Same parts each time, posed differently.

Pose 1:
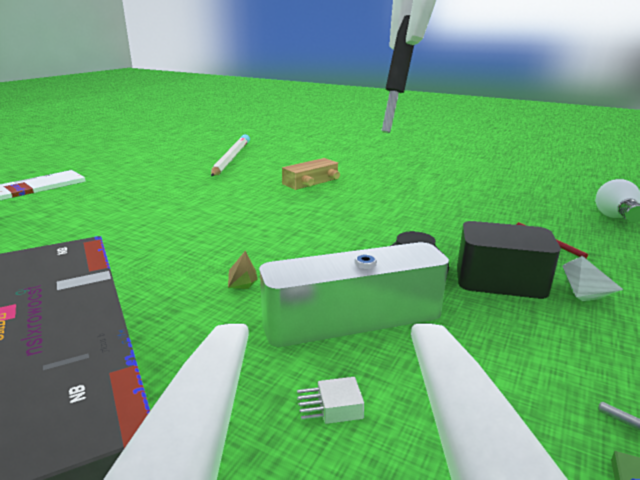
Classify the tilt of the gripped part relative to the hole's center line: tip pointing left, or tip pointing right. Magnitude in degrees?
8.7° left
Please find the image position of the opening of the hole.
(365, 258)
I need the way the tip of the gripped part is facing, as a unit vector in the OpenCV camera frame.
[-0.20, 0.97, 0.13]

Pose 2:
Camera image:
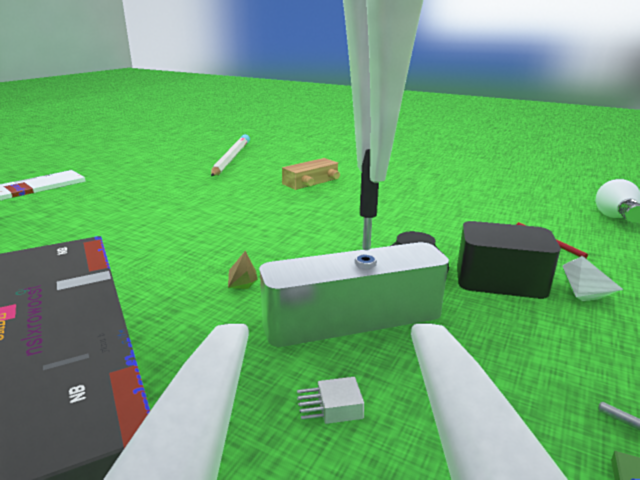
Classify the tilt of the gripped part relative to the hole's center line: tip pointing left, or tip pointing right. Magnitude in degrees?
0.0°
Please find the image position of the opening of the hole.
(365, 258)
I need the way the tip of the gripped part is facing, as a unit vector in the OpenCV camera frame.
[-0.01, 0.90, 0.43]

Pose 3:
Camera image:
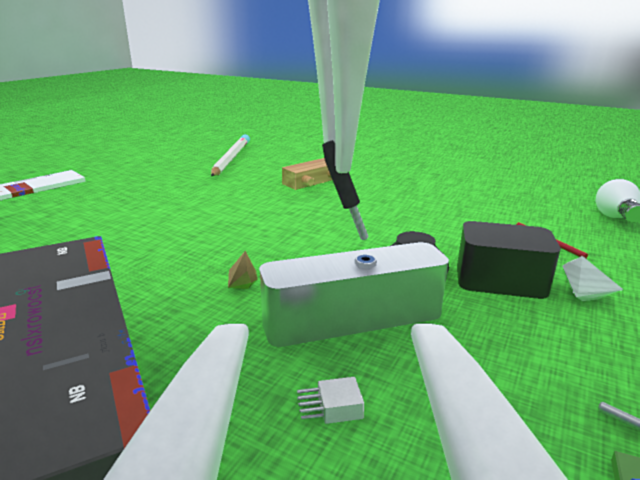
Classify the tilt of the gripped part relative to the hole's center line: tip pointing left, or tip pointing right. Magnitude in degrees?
22.1° right
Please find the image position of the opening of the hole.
(365, 258)
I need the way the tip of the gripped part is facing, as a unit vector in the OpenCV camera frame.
[0.37, 0.86, 0.36]

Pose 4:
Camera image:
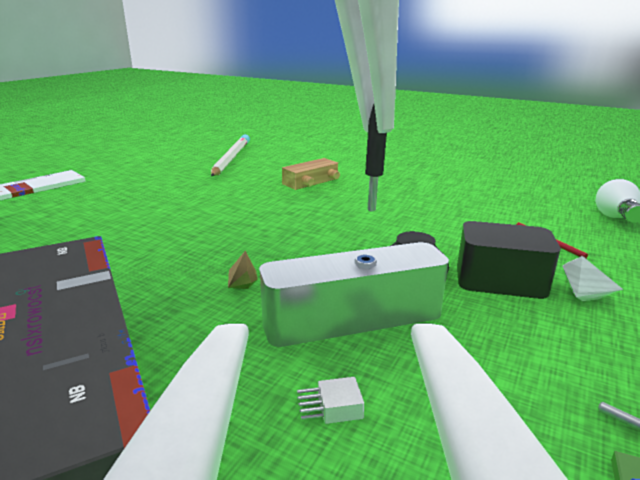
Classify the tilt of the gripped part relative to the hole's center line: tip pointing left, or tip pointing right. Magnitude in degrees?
0.9° left
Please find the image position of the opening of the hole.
(365, 258)
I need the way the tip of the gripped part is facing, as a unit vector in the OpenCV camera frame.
[-0.02, 0.88, 0.47]
